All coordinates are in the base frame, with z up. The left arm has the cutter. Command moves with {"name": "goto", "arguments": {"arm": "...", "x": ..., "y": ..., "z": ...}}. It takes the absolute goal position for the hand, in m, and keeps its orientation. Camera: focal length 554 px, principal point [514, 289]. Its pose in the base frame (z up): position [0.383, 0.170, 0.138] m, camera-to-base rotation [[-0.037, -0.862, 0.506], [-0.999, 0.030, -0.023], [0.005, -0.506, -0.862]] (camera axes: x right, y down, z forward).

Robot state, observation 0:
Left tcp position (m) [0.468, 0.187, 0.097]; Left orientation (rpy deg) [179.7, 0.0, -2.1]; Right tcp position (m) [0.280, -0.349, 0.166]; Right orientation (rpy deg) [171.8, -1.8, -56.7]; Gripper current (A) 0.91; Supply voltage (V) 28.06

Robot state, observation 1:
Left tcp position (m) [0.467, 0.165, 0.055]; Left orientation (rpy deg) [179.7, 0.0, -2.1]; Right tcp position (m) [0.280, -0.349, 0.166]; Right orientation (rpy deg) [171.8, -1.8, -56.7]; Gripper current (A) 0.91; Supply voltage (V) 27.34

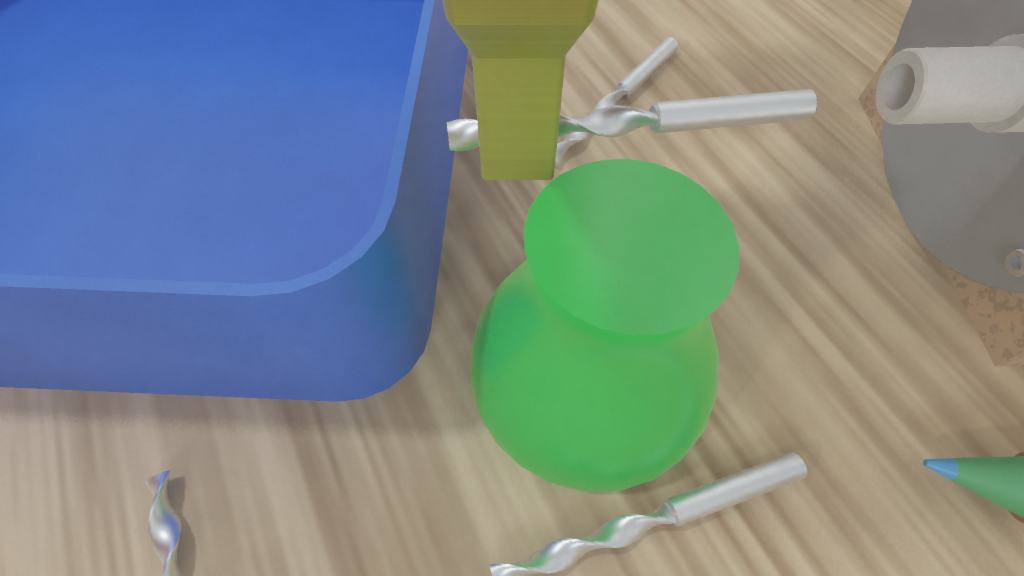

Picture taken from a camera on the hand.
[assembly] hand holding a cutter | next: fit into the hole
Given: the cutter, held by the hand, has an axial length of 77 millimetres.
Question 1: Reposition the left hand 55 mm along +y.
{"name": "goto", "arguments": {"arm": "left", "x": 0.467, "y": 0.220, "z": 0.055}}
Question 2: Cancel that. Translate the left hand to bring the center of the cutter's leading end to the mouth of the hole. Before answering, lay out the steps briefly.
Now at [0.467, 0.165, 0.055]
Move by [-0.006, -0.011, 0.009]
x: 0.467 - 0.006 = 0.461
y: 0.165 - 0.011 = 0.154
z: 0.055 + 0.009 = 0.064
So: {"name": "goto", "arguments": {"arm": "left", "x": 0.461, "y": 0.154, "z": 0.064}}
